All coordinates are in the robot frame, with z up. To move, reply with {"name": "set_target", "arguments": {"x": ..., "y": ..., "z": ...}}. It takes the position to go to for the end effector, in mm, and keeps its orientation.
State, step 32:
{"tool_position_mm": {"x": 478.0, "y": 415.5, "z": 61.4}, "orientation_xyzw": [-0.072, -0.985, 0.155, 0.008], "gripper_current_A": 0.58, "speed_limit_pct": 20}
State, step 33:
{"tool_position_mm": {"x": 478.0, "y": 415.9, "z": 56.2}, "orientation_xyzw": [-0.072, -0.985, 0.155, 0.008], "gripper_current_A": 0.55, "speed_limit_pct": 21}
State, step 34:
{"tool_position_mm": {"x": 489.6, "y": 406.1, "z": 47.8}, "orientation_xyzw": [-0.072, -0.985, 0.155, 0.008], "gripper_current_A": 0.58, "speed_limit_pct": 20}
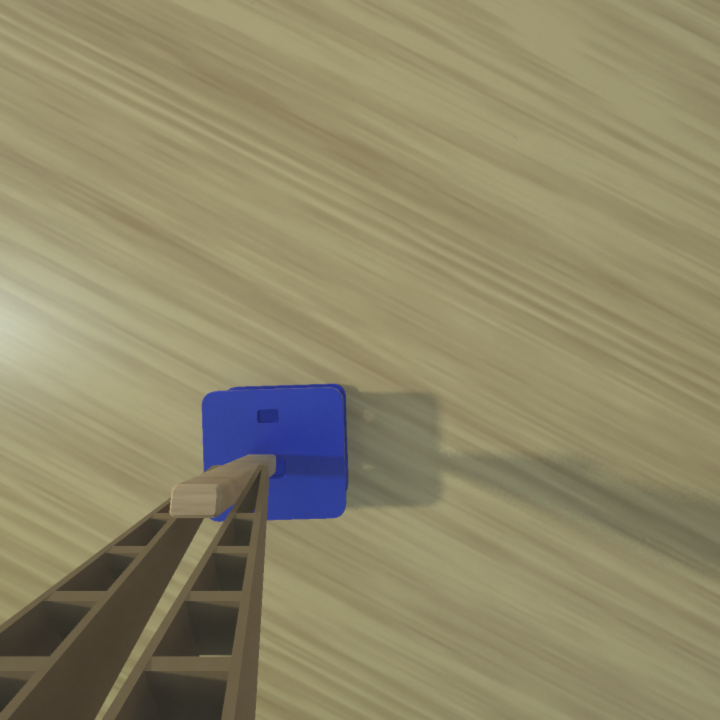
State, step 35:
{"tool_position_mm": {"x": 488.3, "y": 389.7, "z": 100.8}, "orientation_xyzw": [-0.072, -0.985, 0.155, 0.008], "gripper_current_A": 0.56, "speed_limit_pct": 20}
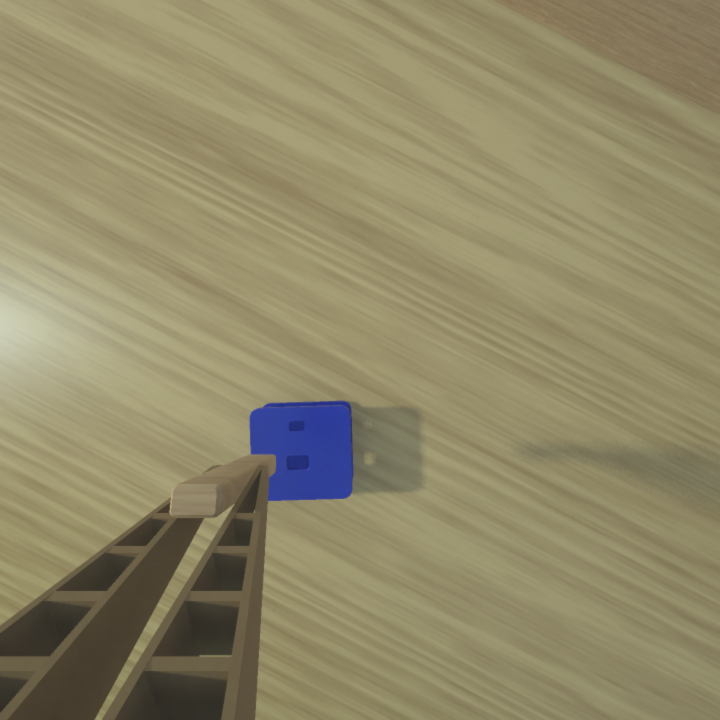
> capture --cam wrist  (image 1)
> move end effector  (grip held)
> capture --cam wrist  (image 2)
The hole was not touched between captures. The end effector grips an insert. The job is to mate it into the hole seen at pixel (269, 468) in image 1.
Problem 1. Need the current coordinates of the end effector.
{"x": 488.3, "y": 389.7, "z": 100.8}
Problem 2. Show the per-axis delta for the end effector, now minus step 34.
{"x": -1.3, "y": -16.4, "z": 53.0}
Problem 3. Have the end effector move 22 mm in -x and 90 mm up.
{"name": "set_target", "arguments": {"x": 466.3, "y": 389.7, "z": 190.8}}
